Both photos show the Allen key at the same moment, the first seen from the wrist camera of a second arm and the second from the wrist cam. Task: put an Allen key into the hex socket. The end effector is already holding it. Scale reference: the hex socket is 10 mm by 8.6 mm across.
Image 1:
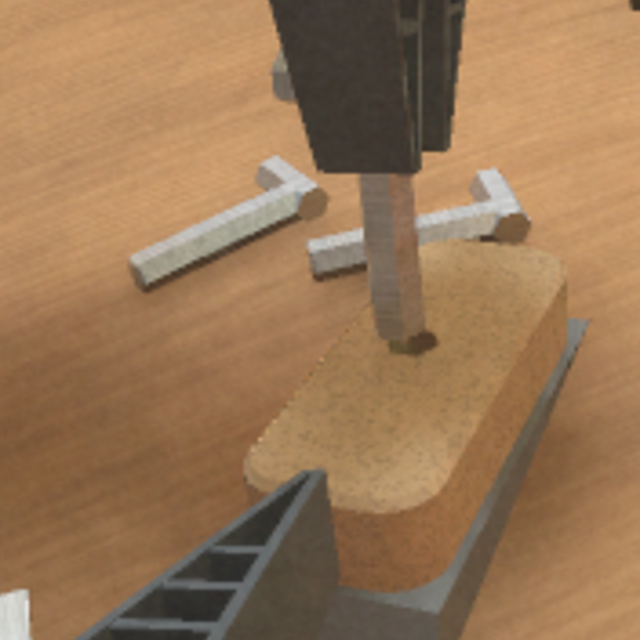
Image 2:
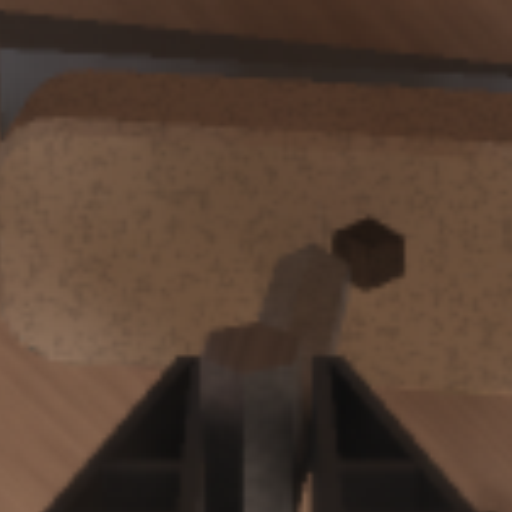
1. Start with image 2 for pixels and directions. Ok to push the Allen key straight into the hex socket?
Not yet. Tilt the Allen key's rear end 2 degrees to the right, pivoting on its leading end. Shift the Allen key 0.0057 m to the right and 0.0010 m nearer to the camera. Then guide it straight in.
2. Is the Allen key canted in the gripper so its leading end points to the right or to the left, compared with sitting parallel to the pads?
Right
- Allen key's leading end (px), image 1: [400, 329]
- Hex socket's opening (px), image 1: [412, 342]
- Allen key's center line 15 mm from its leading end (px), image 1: [391, 250]
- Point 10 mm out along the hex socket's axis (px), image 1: [408, 291]
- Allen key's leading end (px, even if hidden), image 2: [313, 277]
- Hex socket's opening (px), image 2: [367, 254]
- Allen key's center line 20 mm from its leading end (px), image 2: [289, 364]
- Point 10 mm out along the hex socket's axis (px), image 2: [361, 295]
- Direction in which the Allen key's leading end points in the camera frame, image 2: [0.15, -0.46, 0.87]
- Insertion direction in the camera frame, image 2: [0.12, -0.48, 0.87]
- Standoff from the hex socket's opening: 0.0059 m
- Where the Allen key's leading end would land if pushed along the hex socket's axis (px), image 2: [317, 254]
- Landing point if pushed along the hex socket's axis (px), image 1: [402, 359]
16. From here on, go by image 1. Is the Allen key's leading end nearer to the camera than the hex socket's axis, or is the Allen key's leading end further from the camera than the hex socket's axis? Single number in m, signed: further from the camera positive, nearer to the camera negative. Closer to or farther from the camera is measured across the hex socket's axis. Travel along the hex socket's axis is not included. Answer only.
-0.0054
